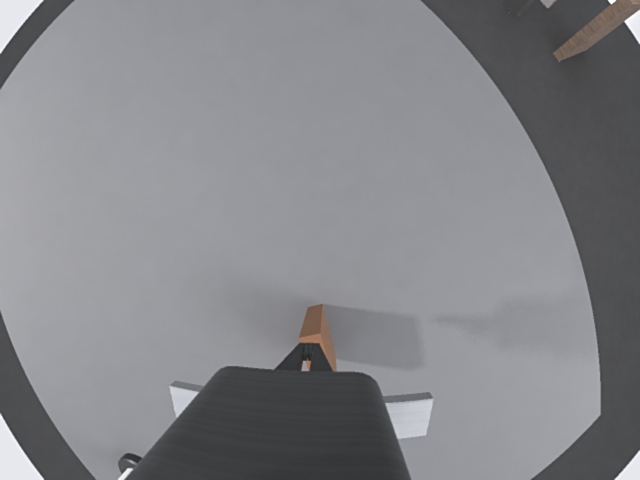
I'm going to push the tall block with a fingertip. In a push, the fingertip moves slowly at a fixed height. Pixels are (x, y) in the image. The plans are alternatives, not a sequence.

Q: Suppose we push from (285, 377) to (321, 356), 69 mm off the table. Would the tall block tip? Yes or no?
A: Yes

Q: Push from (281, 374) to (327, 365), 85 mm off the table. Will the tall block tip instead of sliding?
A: Yes.

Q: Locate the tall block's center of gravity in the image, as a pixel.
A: (320, 347)
